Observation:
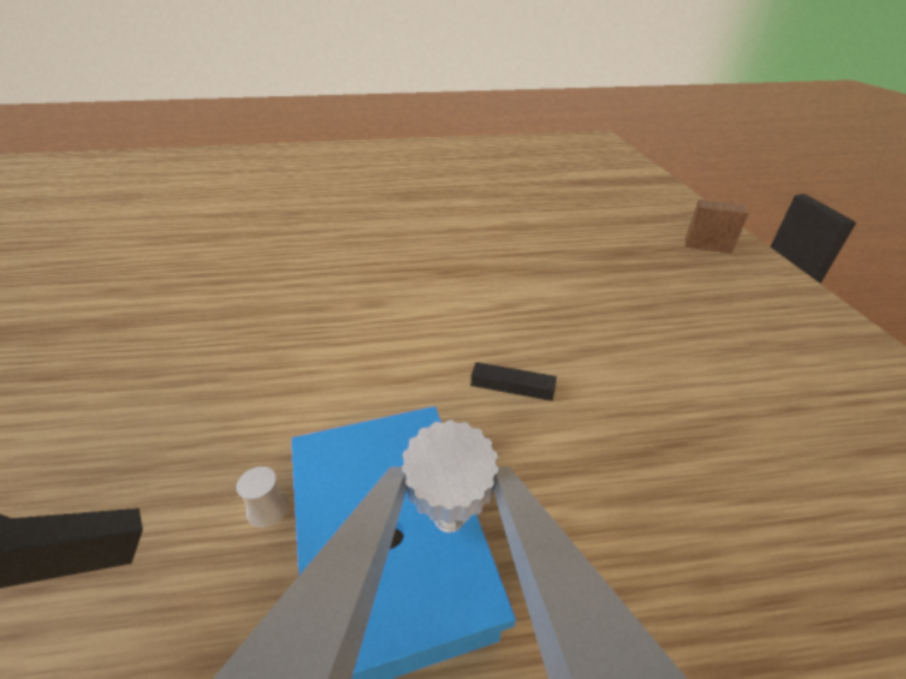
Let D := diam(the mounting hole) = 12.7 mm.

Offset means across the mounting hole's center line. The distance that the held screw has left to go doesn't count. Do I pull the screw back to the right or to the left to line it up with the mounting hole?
left
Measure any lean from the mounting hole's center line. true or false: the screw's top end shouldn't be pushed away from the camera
false
